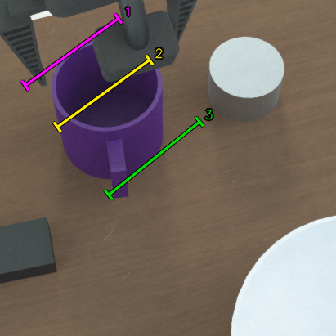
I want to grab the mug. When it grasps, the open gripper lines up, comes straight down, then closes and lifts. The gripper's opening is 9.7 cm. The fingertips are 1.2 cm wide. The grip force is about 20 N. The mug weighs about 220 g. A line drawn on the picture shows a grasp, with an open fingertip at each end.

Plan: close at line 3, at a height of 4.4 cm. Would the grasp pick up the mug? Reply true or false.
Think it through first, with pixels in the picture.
Open fingertips: [108, 194] and [199, 121]
Way in: clear.
The fingers overlap it by 2.2 cm from their tips.
Width at the pads: 1.4 cm
Once gripped, the pads press on it head-on.
Weight: about 220 g
Center of mass: [111, 120], 6.2 cm horizontally from the middle of where it's gripped
The pads can hold that.
Answer: true
